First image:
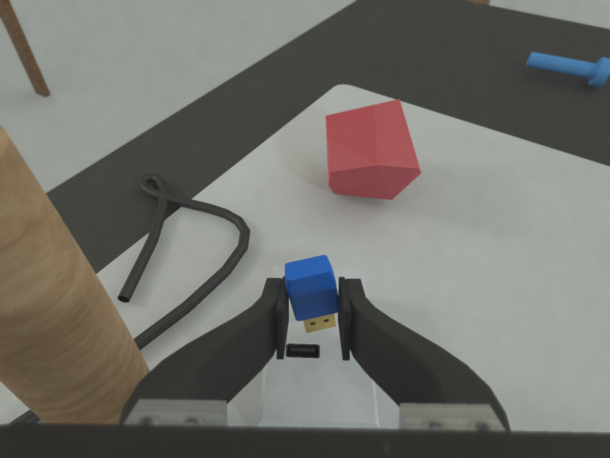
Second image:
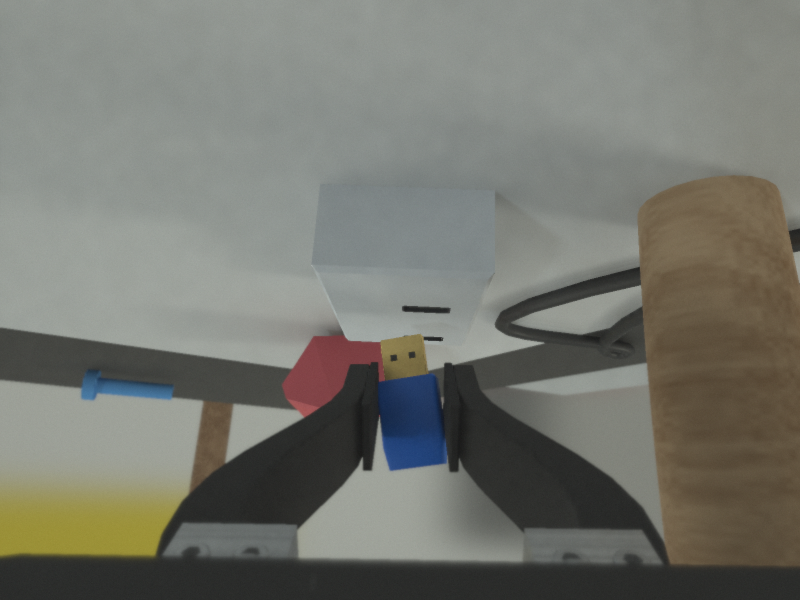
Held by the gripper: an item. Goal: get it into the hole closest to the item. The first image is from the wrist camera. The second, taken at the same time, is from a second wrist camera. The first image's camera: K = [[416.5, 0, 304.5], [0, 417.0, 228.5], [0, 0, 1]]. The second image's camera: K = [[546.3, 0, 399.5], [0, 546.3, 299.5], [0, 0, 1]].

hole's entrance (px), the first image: (302, 350)
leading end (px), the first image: (320, 325)
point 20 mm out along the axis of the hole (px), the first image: (304, 323)
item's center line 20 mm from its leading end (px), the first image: (313, 295)
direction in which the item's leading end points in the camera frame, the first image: [0.15, 0.70, 0.70]
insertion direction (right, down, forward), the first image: [-0.03, 0.70, 0.71]
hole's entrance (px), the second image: (426, 309)
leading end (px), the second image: (401, 338)
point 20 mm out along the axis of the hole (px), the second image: (423, 381)
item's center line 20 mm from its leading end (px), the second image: (410, 408)
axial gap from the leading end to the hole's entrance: 6.7 mm
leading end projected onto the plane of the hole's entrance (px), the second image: (403, 316)
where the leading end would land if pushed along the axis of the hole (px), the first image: (319, 333)

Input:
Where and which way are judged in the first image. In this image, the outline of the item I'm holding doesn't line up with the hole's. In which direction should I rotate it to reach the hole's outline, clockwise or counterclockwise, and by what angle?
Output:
Clockwise, 10°.

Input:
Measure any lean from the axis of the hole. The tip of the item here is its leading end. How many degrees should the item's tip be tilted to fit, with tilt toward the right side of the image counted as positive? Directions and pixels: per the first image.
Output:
-10°

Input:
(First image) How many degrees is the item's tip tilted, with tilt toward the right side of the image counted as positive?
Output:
10°

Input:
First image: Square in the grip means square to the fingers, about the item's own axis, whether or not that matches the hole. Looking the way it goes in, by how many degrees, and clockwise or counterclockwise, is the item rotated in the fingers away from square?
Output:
It's rotated 10° counterclockwise away from square.

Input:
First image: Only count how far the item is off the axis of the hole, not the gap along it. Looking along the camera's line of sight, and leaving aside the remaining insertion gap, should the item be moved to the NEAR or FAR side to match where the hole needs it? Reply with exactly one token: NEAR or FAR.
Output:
NEAR

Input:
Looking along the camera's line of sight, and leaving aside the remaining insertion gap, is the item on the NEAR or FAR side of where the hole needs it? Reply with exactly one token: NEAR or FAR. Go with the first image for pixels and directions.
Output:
FAR

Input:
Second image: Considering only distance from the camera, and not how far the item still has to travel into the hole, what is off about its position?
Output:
It is too far from the camera

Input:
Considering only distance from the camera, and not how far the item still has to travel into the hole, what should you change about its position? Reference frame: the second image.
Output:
Move it closer to the camera
